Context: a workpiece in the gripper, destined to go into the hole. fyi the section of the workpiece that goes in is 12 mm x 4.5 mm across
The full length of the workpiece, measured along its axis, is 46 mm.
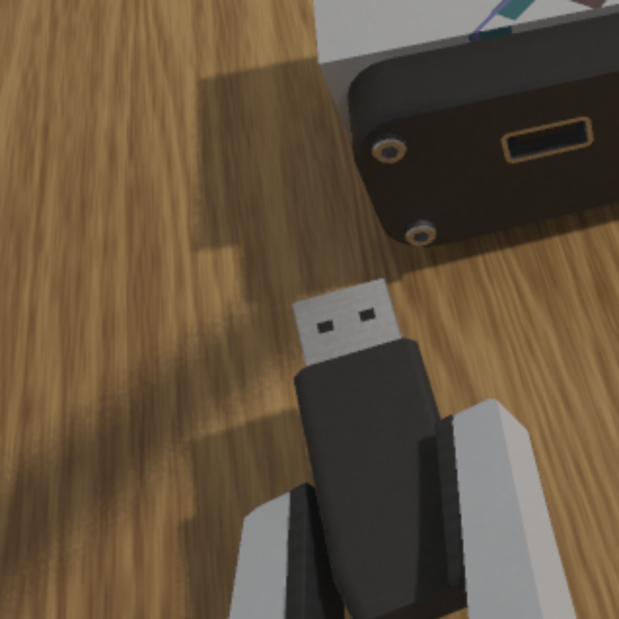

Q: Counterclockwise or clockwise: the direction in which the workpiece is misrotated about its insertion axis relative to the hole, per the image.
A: clockwise
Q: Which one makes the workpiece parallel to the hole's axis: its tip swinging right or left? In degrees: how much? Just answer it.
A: right, 7°
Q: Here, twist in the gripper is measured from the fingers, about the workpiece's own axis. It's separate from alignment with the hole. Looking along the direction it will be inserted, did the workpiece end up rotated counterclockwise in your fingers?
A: No
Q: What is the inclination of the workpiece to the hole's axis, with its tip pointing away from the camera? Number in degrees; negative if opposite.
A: 1
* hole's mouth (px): [548, 139]
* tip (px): [341, 299]
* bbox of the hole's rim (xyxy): [505, 119, 588, 160]
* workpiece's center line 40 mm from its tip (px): [409, 563]
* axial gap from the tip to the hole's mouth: 22 mm
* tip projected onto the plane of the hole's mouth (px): [331, 184]
